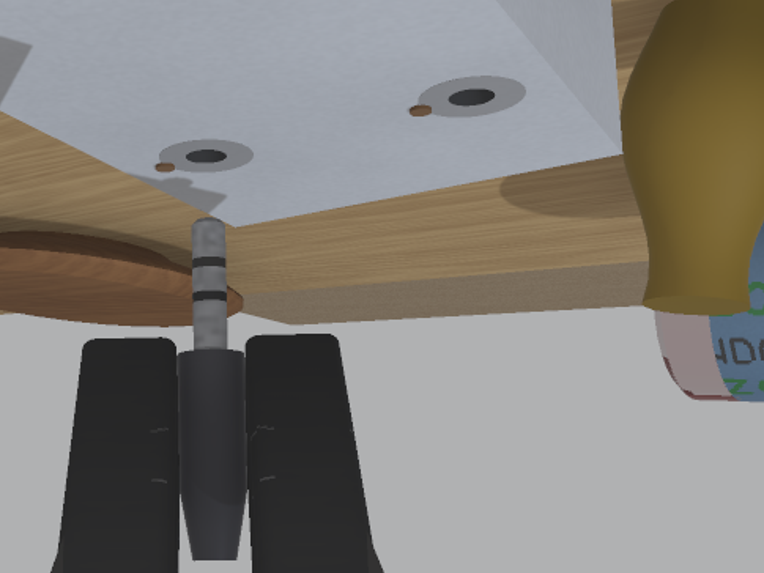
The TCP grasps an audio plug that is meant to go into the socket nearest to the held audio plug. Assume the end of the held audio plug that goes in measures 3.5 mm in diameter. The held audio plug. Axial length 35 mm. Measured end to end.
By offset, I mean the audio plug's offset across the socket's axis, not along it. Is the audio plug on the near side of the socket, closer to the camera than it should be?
No
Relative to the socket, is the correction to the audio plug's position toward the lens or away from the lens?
Toward the lens
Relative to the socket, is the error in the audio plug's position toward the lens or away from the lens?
Away from the lens
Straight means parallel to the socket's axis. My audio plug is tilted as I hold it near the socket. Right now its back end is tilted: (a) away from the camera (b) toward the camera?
a
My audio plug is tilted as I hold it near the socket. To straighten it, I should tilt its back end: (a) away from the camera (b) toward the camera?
b
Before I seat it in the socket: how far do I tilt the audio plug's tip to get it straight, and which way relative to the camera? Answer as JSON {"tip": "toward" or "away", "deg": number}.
{"tip": "away", "deg": 3}
